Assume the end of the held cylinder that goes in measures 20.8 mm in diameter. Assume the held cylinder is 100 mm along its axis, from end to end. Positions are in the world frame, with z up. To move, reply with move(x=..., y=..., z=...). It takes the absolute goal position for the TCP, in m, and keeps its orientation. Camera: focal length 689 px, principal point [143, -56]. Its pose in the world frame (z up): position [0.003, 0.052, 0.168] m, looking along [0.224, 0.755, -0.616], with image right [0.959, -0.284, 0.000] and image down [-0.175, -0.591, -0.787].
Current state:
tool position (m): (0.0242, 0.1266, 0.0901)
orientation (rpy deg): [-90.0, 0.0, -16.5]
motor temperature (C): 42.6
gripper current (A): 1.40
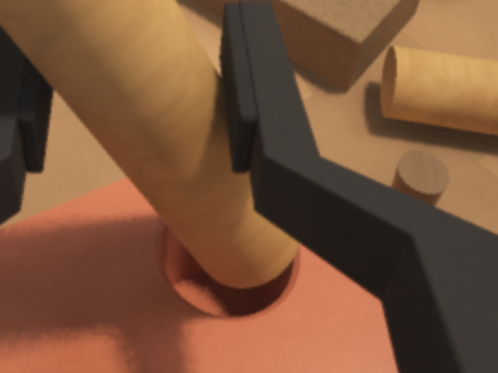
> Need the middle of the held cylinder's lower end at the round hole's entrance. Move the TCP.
move(x=0.0220, y=0.1290, z=0.0816)
